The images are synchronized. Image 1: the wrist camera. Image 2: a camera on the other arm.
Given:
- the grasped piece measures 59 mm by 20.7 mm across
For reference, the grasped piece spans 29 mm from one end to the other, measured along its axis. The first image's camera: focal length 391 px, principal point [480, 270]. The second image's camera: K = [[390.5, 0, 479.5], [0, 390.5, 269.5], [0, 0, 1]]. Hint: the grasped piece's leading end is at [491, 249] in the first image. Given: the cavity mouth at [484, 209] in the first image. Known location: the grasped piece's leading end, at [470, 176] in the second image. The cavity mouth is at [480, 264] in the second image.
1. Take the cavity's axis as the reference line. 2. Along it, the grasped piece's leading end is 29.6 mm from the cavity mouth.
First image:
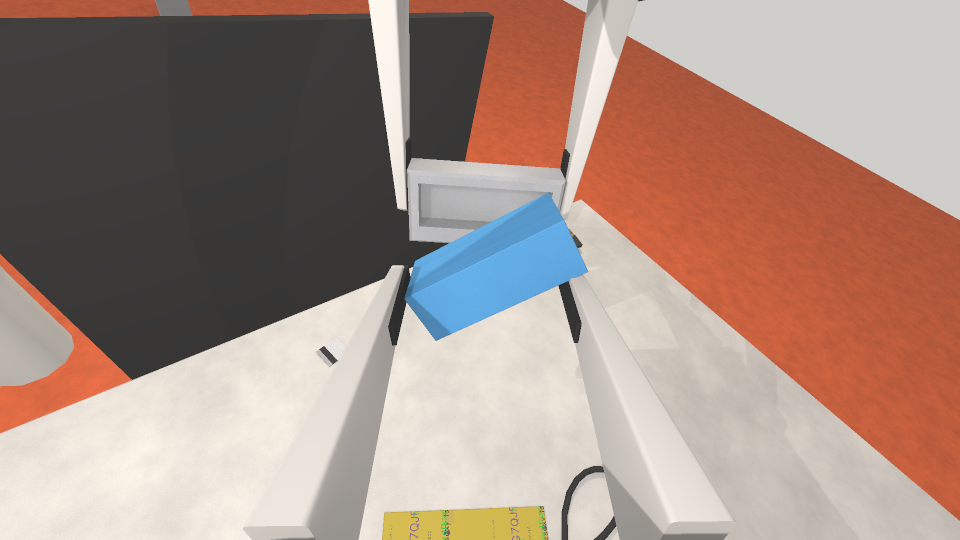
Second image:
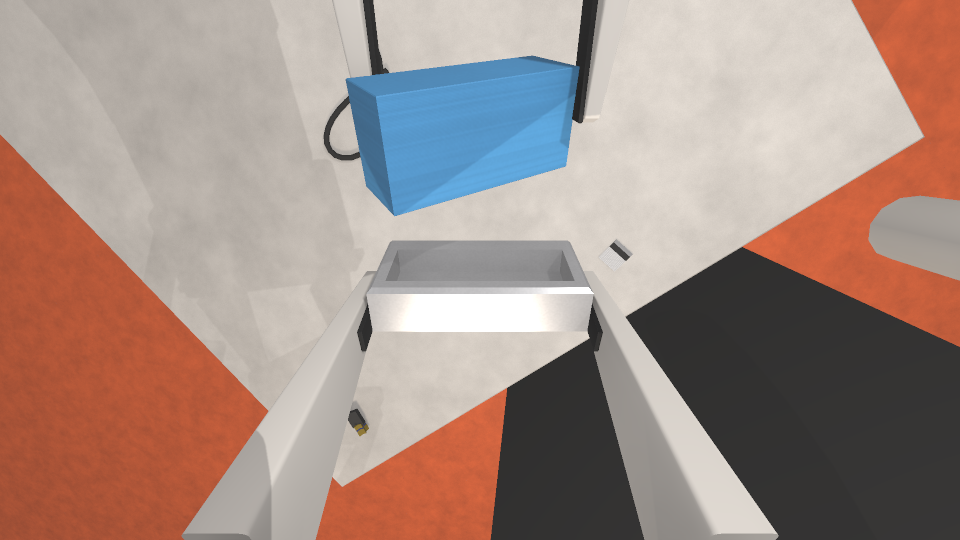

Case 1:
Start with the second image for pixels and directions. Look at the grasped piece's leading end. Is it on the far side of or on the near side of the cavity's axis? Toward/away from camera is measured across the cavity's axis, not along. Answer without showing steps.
far side

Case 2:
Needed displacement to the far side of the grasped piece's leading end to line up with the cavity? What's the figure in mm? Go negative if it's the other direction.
-2

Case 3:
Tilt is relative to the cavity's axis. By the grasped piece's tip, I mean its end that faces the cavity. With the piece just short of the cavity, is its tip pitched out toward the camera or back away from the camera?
Back away from the camera

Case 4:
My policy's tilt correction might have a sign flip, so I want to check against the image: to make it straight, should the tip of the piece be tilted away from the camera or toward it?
The tip should be tilted toward the camera.

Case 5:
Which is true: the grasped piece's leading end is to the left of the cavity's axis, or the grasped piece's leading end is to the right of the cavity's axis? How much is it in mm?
left, 3 mm

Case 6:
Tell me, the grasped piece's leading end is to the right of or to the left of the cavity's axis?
left

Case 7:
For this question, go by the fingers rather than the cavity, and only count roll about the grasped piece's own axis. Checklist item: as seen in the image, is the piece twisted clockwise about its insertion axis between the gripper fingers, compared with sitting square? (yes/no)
No

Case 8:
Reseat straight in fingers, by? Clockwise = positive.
+27°

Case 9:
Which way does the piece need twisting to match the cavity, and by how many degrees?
Clockwise, 33°

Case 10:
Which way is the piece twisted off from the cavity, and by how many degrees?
Counterclockwise, 33°

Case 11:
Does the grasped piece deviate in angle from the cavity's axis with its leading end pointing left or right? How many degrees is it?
0°
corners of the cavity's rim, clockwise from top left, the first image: [418, 183], [553, 192], [544, 234], [419, 226]
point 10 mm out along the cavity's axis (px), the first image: [484, 220]
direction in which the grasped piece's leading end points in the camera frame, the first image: [-0.01, -0.47, 0.88]
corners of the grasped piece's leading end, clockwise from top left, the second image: [366, 186], [526, 147], [566, 166], [394, 216]
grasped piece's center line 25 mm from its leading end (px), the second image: [469, 88]
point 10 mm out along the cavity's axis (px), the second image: [480, 237]
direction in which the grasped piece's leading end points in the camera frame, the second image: [0.00, 0.79, 0.61]
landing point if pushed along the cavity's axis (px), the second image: [471, 261]
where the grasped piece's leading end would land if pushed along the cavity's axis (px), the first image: [489, 214]
